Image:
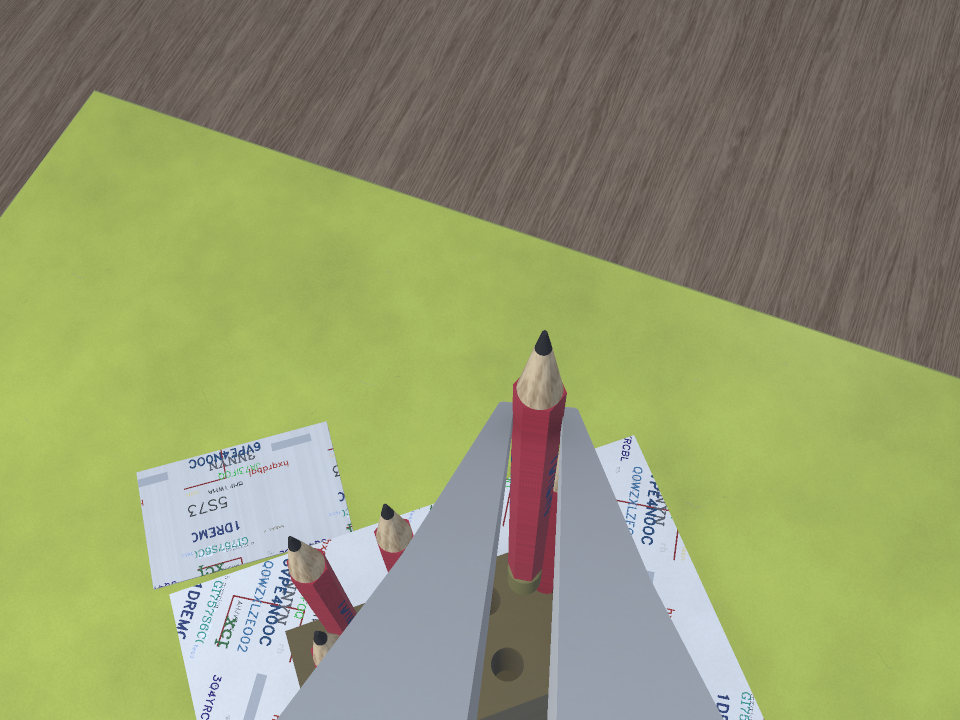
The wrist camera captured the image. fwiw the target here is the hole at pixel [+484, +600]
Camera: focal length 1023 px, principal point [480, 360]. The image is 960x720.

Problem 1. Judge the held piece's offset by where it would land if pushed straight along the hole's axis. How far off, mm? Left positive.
-10.6 mm
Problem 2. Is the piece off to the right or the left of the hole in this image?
The right
